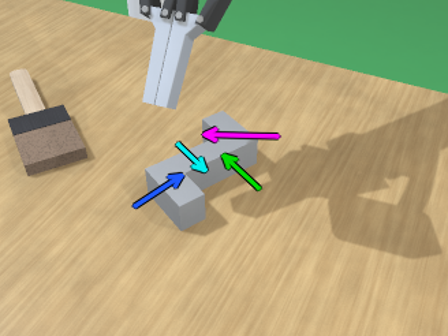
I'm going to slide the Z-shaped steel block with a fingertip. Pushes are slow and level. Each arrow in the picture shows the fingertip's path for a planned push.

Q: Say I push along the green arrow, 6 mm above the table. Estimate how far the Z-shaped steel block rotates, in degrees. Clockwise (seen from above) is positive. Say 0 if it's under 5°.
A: -35
